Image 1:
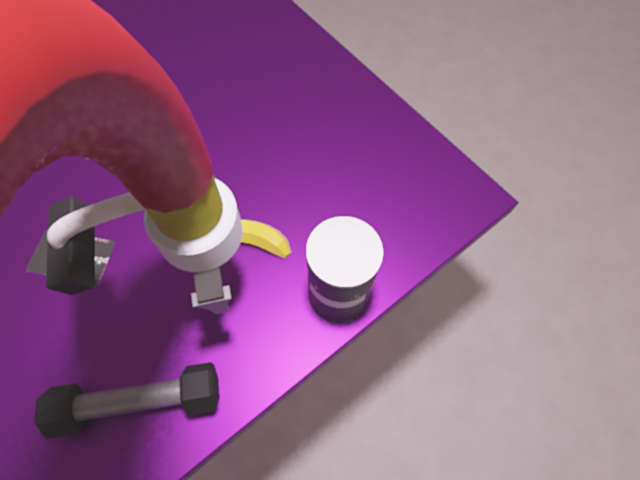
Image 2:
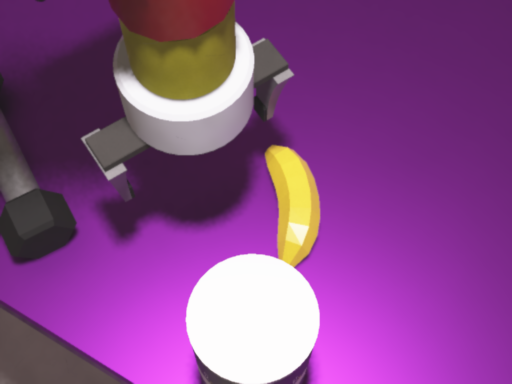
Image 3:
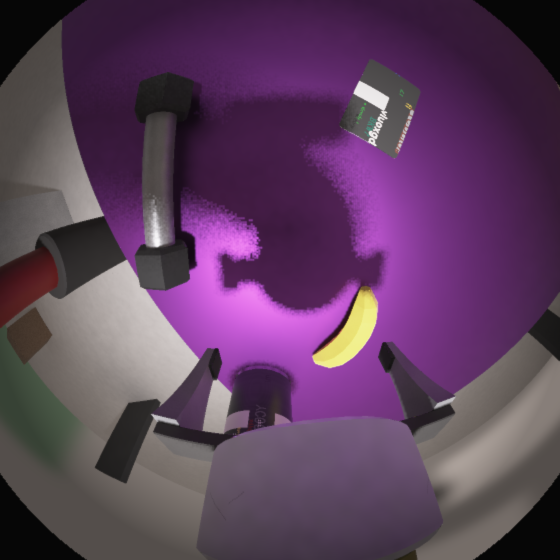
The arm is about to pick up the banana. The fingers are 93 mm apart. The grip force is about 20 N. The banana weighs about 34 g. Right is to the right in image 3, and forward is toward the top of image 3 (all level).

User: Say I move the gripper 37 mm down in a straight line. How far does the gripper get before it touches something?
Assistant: All the way
